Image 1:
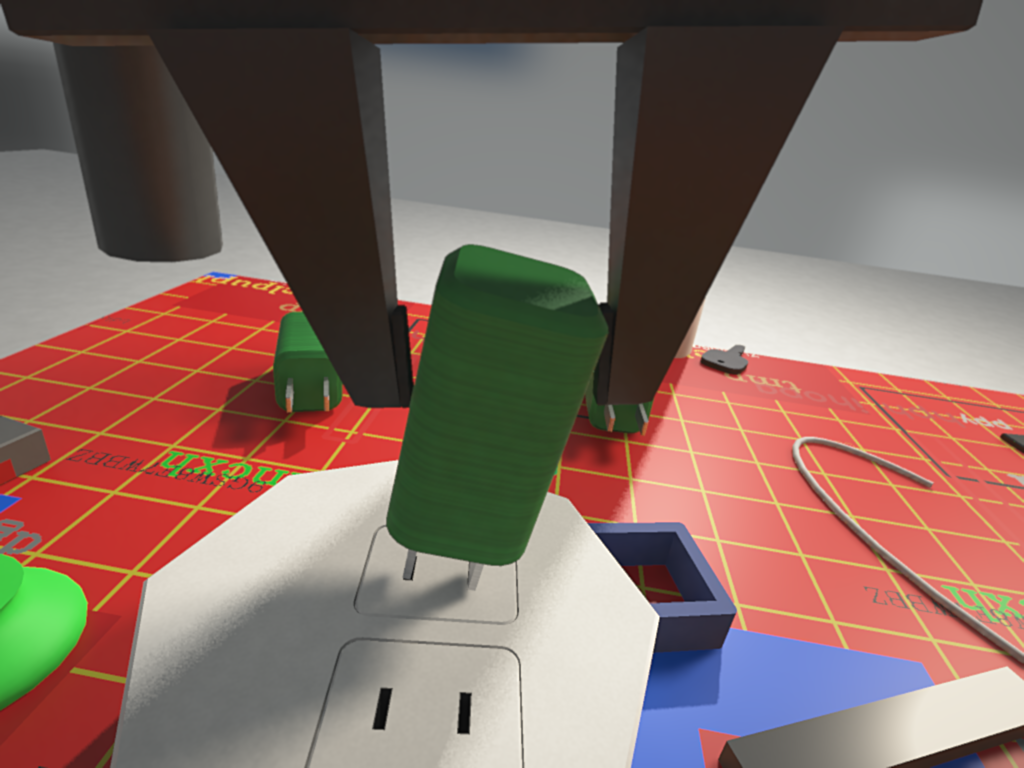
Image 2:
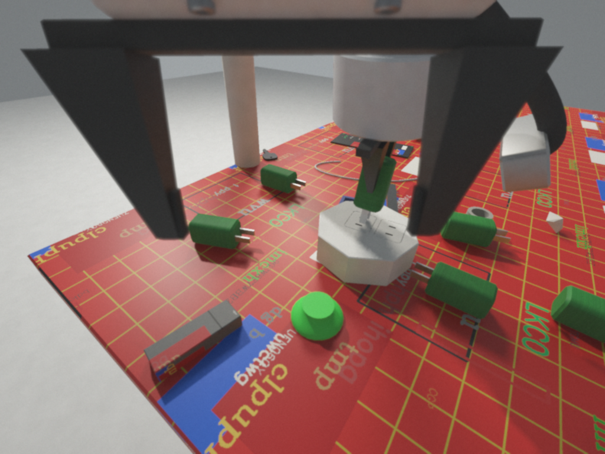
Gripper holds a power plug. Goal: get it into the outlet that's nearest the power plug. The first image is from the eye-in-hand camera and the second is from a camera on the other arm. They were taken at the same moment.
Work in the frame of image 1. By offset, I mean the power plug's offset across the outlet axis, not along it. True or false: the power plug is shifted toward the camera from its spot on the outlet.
True

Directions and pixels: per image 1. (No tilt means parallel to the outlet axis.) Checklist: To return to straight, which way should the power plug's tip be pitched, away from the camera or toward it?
The tip should be pitched 2° toward the camera.

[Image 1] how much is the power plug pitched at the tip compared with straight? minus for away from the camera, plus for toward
-2°

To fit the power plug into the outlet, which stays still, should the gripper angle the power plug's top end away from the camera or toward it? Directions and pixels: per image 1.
Angle the top end 2 degrees away from the camera.

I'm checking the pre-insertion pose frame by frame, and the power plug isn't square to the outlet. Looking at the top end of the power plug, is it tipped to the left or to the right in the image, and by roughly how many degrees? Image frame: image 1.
To the right, about 8°
